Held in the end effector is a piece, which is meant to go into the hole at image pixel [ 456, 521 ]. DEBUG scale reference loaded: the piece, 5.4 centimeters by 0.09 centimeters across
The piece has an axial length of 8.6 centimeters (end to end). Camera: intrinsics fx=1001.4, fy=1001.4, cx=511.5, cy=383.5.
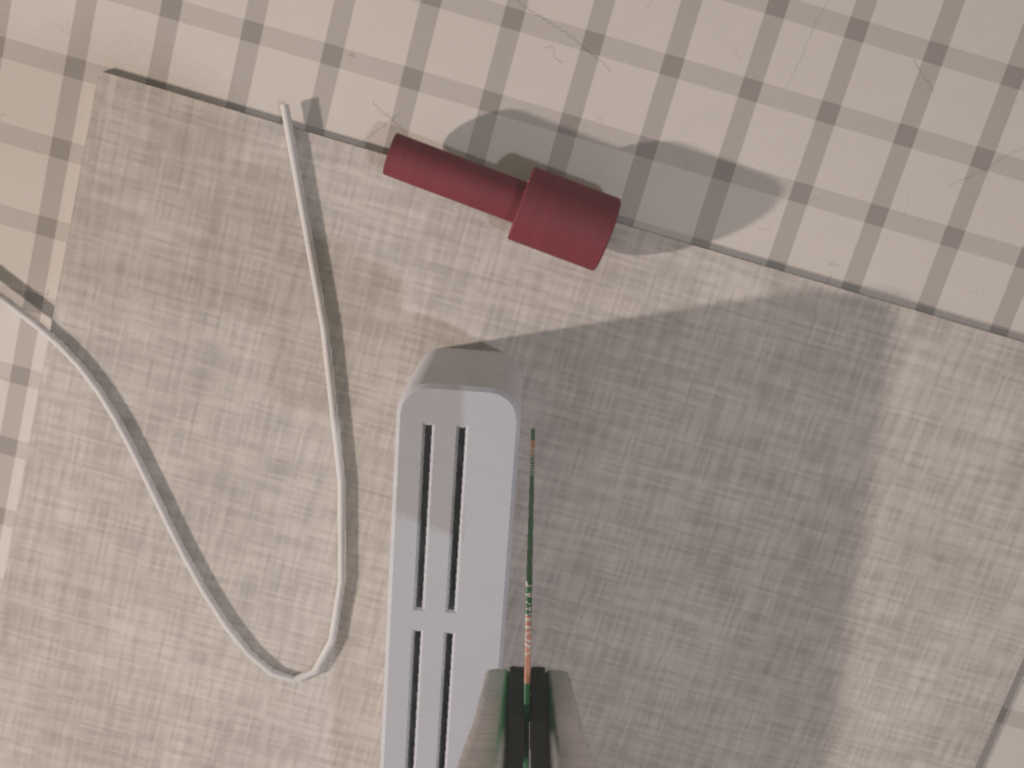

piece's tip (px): (531, 538)
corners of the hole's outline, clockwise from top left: (458, 429), (465, 429), (454, 609), (447, 609)
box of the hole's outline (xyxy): [447, 429, 465, 609]
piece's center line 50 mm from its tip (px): (528, 636)
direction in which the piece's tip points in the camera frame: [0.03, -0.22, 0.98]

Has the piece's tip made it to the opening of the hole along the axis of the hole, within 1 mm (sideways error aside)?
no
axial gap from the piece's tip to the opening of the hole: 44.7 mm
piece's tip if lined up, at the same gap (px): (443, 587)
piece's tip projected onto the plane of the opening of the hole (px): (530, 479)

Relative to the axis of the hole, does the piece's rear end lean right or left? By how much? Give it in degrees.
left, 1°

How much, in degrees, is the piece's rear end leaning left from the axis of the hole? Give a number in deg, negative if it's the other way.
1

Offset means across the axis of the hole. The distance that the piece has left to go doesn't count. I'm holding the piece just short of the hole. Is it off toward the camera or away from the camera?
It's off toward the camera.

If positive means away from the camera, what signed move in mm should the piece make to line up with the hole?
+14.7 mm

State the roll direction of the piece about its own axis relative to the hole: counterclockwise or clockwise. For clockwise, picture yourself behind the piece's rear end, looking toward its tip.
counterclockwise

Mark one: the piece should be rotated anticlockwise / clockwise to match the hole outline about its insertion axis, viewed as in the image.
clockwise
